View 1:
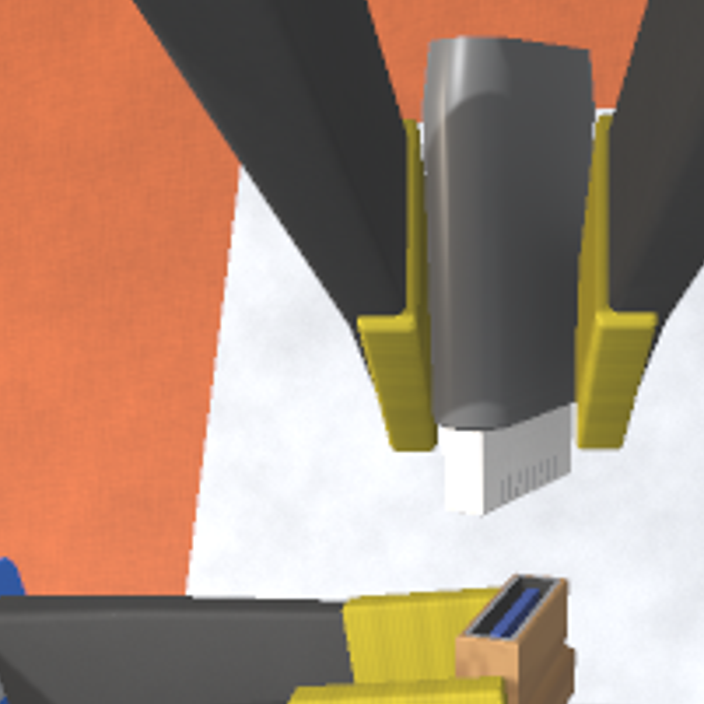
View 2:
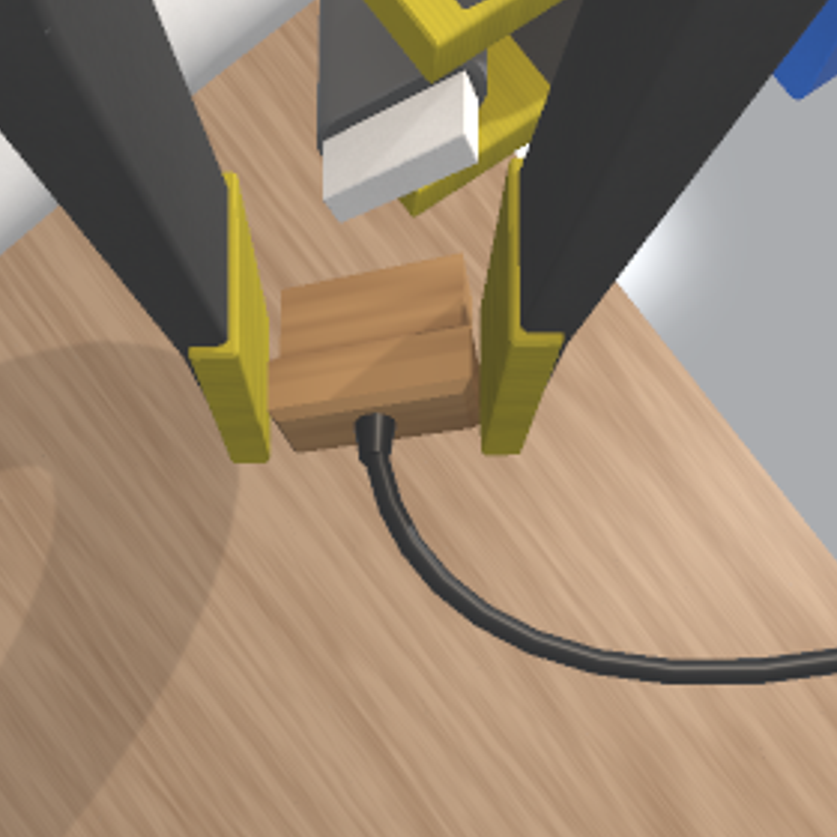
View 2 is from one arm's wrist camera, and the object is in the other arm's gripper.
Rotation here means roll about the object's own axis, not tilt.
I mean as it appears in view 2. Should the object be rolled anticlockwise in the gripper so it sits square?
no
